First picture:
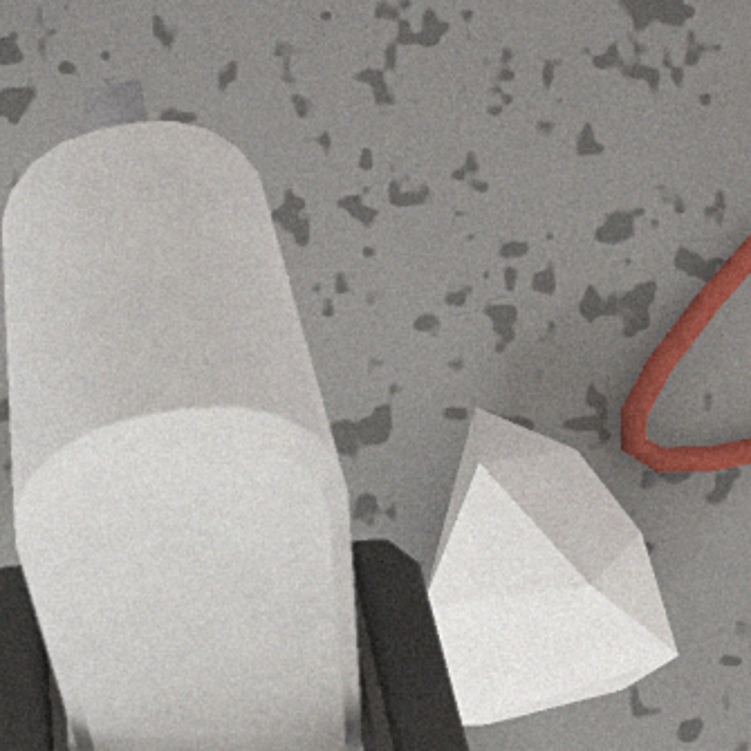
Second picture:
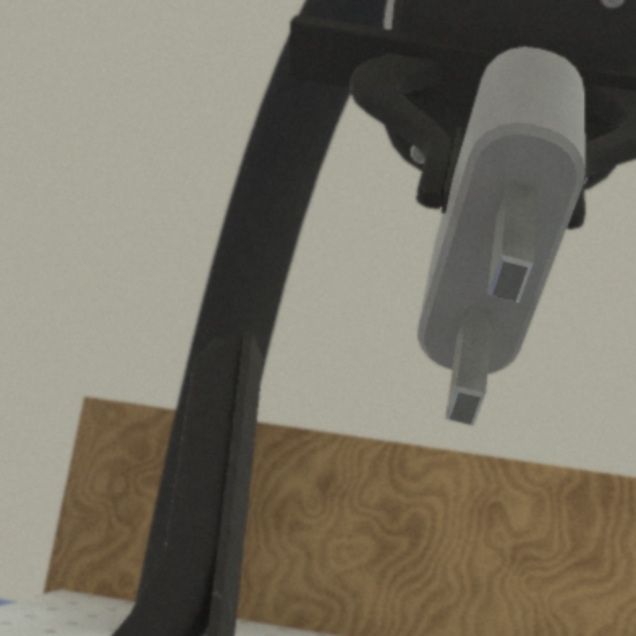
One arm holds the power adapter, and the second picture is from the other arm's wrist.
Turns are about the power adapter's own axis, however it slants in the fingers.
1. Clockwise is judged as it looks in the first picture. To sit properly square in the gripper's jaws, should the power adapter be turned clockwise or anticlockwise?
Clockwise

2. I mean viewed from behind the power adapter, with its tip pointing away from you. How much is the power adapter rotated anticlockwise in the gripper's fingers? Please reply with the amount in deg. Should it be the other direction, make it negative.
7

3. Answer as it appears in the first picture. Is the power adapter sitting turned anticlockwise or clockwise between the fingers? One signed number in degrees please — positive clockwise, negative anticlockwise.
-7

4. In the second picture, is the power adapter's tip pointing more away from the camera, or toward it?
Toward

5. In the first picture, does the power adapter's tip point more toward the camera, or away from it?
Away

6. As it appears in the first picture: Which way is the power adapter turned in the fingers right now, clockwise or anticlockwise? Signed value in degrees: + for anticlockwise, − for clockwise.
7
